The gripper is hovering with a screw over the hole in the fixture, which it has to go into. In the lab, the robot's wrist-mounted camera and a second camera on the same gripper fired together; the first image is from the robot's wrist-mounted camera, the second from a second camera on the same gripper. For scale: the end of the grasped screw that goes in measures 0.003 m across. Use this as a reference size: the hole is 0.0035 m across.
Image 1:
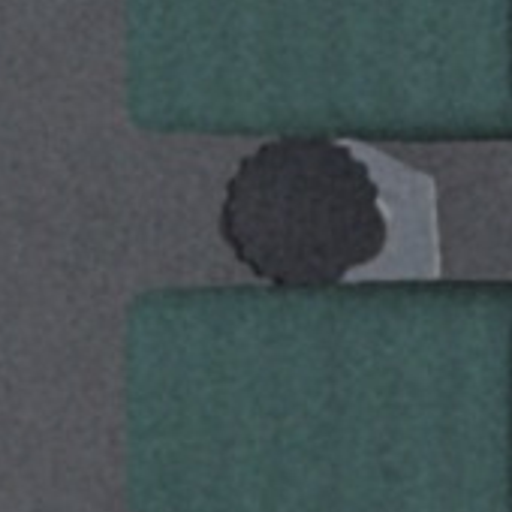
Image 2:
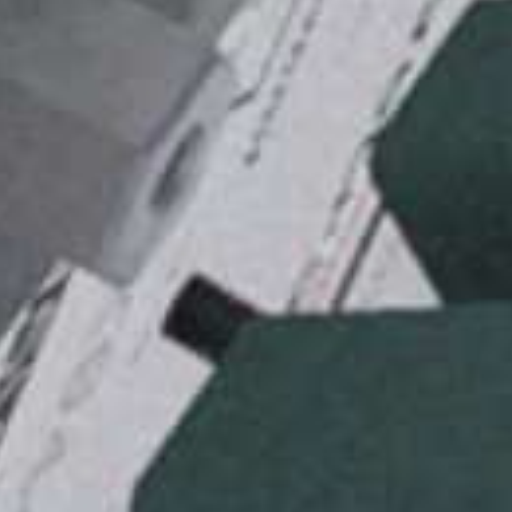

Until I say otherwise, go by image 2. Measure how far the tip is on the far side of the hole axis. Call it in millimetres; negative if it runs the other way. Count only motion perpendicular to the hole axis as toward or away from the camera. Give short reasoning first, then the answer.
Image 2: tip at [179, 303], hole at [175, 175]
Image 1: tip at [244, 226], hole at [357, 233]
Let g be the gap along the axis, d the offset away from image 2's camera, and s the offset downward in image 2
s ≈ 4.1 mm
In image 2 it looks 2.3 mm out along the axis: 0.98 g + 0.21 d = 2.3
In image 1 it looks -5.9 mm out along the axis: 0.22 g - 0.77 d - 0.6 s = -5.9
Solving: g = 1.3 mm, d = 4.8 mm
=> 4.8

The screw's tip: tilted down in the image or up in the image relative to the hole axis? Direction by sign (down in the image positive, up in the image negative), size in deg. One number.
-2

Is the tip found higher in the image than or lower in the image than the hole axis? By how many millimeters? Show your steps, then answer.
Tip at [179, 303], hole at [175, 175]
Gap along the axis ≈ 1.3 mm
Pushed straight in, it lands at [148, 286]
Its miss has a component of 111.0 px down in the image
Scale that way ≈ 27.34 px/mm
Offset = 111.0 / 27.34 = 4.1 mm
=> lower, 4.1 mm
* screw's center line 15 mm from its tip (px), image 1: [299, 212]
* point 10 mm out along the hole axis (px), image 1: [400, 234]
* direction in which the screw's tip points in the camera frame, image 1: [-0.16, 0.05, 0.99]
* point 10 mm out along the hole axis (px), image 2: [420, 305]
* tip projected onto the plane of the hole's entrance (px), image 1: [240, 226]
